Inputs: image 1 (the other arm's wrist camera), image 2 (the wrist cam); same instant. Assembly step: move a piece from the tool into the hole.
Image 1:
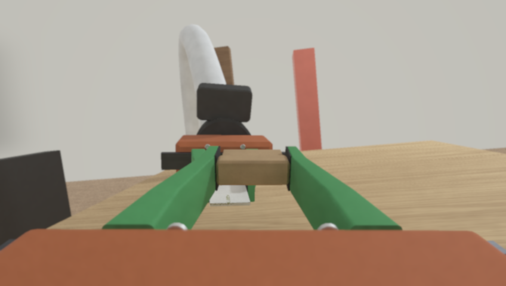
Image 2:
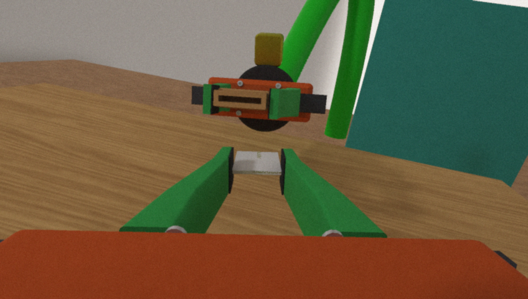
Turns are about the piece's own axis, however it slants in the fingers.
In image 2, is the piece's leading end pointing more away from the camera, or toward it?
away
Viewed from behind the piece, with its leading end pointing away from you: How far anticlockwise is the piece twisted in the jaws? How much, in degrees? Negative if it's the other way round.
0.0
